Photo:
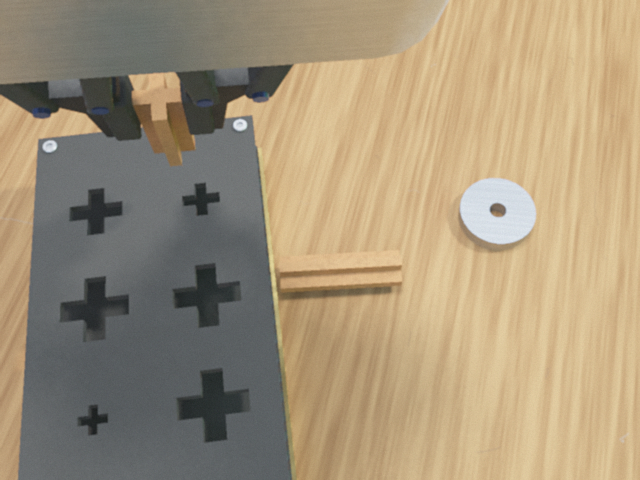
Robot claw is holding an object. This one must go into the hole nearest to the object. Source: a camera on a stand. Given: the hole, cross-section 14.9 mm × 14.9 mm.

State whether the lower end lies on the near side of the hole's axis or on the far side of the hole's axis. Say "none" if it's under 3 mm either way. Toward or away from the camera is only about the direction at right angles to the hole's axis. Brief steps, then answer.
Lower end at (174, 146), hole at (201, 199)
Gap along the axis ≈ 35.4 mm
Pushed straight in, it lands at (191, 196)
Its miss has a component of 5.1 px to the far side
Scale that way ≈ 2.15 px/mm
Offset = 5.1 / 2.15 = 2.4 mm
Final answer: none
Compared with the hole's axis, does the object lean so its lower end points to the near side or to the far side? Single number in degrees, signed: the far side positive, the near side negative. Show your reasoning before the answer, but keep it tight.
If it were straight, the object would be seen about 36° from end-on
It's seen about 17° from end-on
Its tail end leans 36 - 17 = 19° to the near side, so its lower end points to the far side
Final answer: 19
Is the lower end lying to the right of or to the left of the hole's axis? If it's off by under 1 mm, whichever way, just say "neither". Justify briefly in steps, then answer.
Lower end at (174, 146), hole at (201, 199)
Gap along the axis ≈ 35.4 mm
Pushed straight in, it lands at (191, 196)
Its miss has a component of 8.3 px left
Scale that way ≈ 2.54 px/mm
Offset = 8.3 / 2.54 = 3.3 mm
Final answer: left
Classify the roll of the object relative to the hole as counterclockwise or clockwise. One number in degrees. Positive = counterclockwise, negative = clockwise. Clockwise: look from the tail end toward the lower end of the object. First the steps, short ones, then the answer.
Across its lower end, its midline runs from (153, 147) to (195, 144)
Matched to the hole, that would run from (153, 147) to (195, 144)
So it's rolled about 0°
Final answer: 0
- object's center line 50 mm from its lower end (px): (157, 96)
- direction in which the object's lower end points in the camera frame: [-0.10, 0.17, 0.98]
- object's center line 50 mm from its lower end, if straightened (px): (142, 50)
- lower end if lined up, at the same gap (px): (185, 148)
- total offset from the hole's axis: 4.0 mm
